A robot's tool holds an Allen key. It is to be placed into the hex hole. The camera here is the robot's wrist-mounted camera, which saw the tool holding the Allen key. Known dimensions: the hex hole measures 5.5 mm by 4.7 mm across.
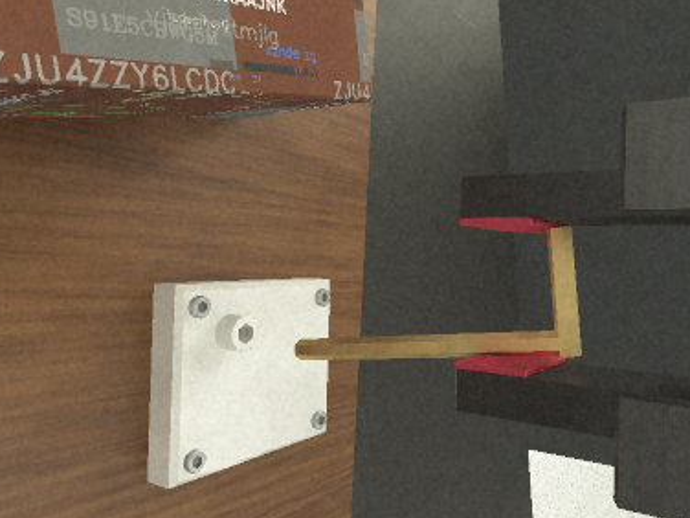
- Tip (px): [299, 349]
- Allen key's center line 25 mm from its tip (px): [389, 347]
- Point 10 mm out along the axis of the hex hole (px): [273, 337]
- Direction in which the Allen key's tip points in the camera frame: [-0.92, 0.09, 0.39]
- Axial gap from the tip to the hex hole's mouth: 18.8 mm
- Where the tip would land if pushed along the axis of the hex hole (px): [246, 342]
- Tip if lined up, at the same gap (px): [299, 340]
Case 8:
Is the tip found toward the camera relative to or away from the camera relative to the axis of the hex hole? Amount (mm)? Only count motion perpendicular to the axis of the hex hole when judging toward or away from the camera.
0.7 mm away
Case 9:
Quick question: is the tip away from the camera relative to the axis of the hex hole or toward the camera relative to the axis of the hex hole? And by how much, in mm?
0.7 mm away
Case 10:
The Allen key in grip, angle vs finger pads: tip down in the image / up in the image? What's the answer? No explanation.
Down
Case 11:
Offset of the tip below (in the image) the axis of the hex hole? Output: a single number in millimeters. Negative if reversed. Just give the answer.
2.1
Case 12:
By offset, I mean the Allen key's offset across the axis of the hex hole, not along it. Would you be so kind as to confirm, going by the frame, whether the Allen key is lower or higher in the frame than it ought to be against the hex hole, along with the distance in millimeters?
Lower, 2.1 mm
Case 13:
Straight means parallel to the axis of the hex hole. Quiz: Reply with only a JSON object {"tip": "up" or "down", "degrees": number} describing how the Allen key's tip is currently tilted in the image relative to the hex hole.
{"tip": "down", "degrees": 7.3}
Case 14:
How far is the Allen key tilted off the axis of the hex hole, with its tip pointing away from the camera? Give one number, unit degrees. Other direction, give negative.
-5.3
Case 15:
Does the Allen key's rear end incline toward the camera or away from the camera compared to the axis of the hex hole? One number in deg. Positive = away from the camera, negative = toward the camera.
5.3
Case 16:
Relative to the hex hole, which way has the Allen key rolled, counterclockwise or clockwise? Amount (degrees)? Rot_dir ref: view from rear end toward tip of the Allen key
Hard to tell from this view: somewhere between 19.0° clockwise and 9.0° counterclockwise. A closer look or another angle would help.
